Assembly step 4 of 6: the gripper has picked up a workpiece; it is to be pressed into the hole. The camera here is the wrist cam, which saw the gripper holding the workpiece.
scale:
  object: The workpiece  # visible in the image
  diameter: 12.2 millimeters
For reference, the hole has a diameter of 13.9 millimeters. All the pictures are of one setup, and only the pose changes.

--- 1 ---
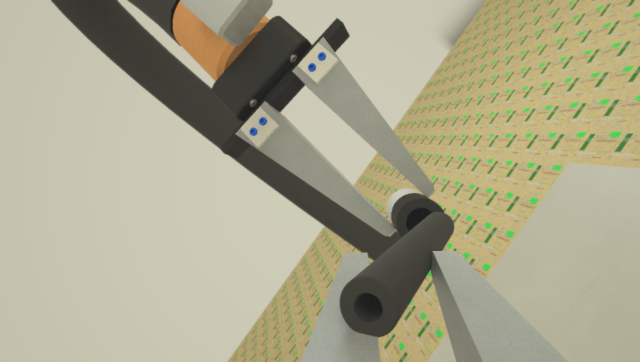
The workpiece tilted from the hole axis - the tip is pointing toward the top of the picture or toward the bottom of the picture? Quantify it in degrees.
0°
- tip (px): (438, 226)
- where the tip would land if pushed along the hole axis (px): (429, 218)
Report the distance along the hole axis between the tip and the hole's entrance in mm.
Can't tell exactly from nearly end-on: roughly 10 to 30 mm. A look from the side would help.

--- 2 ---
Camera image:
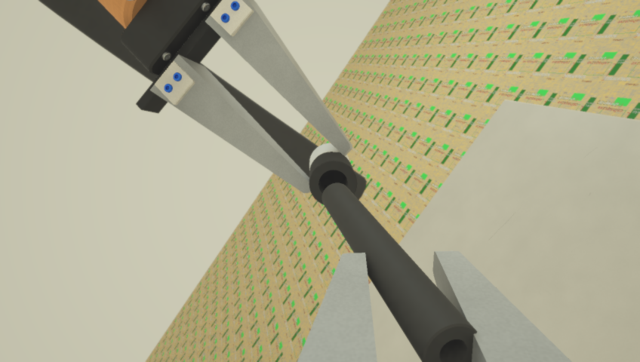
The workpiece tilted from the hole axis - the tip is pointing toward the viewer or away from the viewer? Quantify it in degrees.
3° toward
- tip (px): (336, 197)
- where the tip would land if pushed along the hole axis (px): (333, 181)
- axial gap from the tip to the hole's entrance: 25.1 mm

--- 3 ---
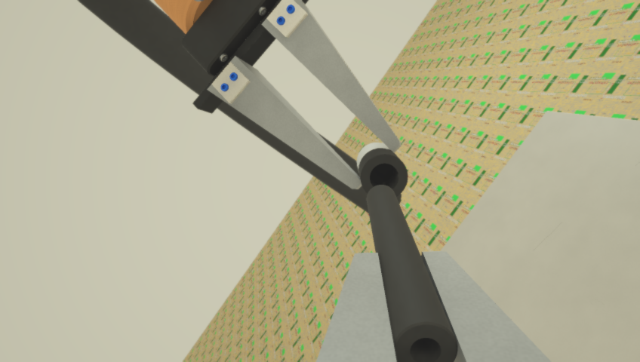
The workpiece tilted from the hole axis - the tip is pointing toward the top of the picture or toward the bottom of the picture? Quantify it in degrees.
3° up
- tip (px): (381, 198)
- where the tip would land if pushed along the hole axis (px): (375, 184)
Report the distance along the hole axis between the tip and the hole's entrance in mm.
Can't tell exactly from nearly end-on: roughly 18 to 39 mm. A look from the side would help.

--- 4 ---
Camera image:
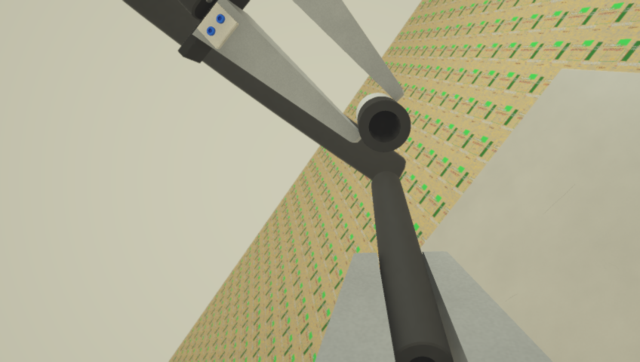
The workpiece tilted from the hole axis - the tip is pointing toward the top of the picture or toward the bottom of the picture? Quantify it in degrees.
5° up
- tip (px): (386, 185)
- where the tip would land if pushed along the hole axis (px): (382, 174)
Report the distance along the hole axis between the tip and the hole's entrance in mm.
Can't tell exactly from nearly end-on: roughly 8 to 27 mm. A look from the side would help.

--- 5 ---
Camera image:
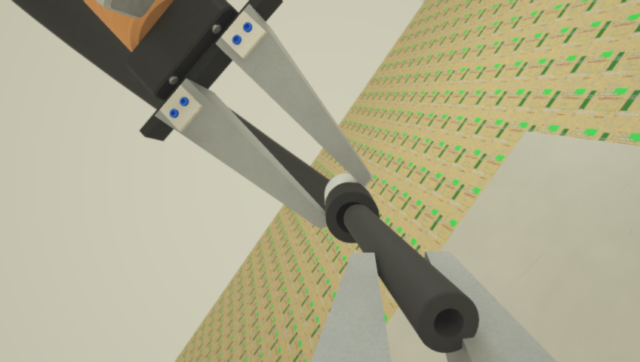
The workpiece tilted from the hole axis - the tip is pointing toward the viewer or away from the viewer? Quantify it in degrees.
2° away
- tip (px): (357, 218)
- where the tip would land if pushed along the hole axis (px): (357, 218)
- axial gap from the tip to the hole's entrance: 0.8 mm

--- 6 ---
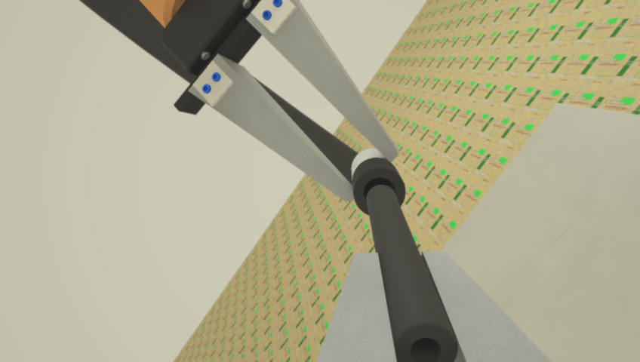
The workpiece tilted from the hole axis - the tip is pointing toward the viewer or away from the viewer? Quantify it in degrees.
0°
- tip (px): (381, 198)
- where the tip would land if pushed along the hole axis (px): (379, 193)
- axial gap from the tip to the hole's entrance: 8.2 mm

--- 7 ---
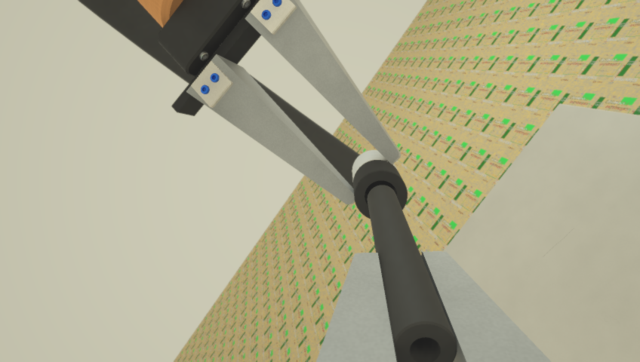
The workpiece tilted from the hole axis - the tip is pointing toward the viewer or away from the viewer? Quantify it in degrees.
0°
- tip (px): (381, 199)
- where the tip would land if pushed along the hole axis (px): (380, 195)
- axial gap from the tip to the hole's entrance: 4.6 mm

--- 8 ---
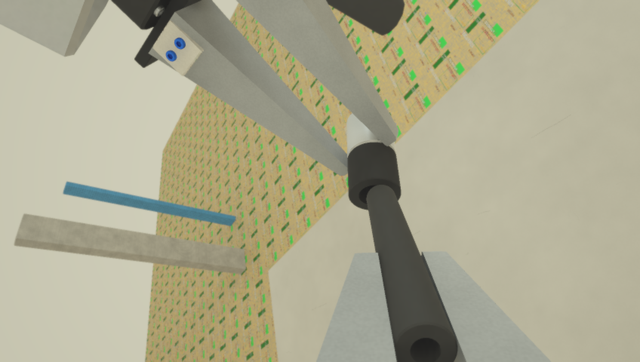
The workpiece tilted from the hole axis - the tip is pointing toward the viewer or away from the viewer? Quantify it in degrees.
34° away
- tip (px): (381, 198)
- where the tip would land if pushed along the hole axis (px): (380, 189)
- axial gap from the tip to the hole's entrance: 5.3 mm
